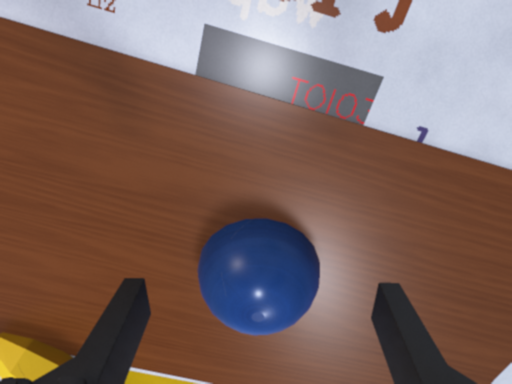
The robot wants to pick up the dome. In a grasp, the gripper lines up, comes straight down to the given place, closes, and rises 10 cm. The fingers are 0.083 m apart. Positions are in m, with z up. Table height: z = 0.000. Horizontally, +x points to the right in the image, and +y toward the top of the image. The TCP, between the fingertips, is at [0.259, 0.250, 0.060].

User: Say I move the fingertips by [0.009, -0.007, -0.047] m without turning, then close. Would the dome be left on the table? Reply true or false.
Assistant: true

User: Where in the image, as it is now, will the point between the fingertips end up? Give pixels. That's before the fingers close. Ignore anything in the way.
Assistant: [279, 240]

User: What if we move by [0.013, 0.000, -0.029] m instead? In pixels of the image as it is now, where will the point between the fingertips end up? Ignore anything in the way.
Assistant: [291, 251]

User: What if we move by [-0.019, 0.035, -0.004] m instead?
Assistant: [204, 212]
